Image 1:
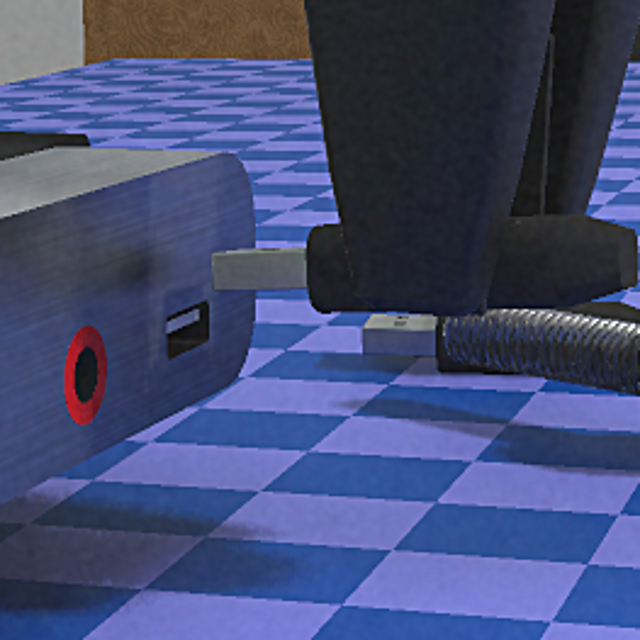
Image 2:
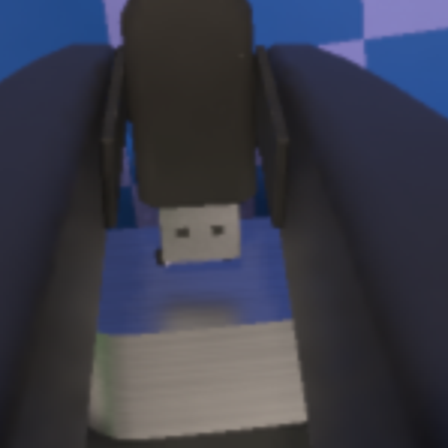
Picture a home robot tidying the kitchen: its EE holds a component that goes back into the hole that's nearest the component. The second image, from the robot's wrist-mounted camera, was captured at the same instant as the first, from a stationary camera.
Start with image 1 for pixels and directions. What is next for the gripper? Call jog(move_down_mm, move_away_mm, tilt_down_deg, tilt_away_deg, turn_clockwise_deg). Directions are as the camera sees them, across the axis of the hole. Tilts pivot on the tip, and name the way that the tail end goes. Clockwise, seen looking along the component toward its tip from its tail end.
jog(7.1, 1.8, 4, -2, -6)
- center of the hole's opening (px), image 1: [188, 329]
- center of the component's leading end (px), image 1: [229, 270]
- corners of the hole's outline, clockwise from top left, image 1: [166, 316], [208, 298], [209, 341], [167, 360]
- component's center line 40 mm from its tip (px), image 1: [571, 260]
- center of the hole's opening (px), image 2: [193, 254]
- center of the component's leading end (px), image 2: [201, 251]
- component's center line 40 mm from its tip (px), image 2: [186, 15]
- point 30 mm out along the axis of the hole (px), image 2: [190, 89]
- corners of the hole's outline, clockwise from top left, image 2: [154, 248], [228, 242], [233, 259], [156, 266]
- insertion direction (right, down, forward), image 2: [0.02, 0.92, 0.40]
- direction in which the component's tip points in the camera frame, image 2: [0.06, 0.88, 0.46]
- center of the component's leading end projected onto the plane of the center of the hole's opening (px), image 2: [201, 279]
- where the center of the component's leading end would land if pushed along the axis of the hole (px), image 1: [185, 267]
